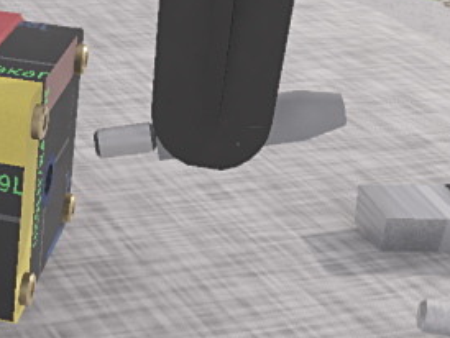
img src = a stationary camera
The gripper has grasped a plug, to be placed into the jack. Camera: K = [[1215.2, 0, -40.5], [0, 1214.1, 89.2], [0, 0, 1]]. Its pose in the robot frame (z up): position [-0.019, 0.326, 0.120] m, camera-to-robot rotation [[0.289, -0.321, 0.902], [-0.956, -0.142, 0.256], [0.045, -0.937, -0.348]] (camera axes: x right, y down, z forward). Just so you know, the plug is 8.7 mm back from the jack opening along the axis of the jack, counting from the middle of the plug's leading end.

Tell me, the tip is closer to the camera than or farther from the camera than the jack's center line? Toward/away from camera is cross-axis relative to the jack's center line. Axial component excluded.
closer

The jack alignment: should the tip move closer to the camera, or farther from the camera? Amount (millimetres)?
6 mm farther

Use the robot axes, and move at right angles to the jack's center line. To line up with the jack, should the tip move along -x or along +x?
+x

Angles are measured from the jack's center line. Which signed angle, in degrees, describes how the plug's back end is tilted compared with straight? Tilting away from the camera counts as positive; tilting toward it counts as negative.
+5°

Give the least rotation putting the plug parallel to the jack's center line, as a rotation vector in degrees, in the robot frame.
[14, 0, -11]

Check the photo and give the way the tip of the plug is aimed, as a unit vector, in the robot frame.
[-0.19, 0.95, -0.24]

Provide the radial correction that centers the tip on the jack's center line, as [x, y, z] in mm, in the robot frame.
[2.7, 0.0, -9.7]

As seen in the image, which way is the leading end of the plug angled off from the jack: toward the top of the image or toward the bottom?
bottom

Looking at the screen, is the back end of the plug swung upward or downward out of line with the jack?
upward

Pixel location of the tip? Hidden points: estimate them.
[95, 144]

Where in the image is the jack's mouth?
[48, 179]

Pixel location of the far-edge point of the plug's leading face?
[95, 145]

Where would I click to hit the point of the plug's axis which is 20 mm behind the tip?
[205, 128]

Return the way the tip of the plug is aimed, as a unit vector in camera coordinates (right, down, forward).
[-0.98, 0.15, 0.15]

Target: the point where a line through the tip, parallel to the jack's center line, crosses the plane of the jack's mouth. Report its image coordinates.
[48, 137]

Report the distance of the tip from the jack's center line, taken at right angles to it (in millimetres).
10
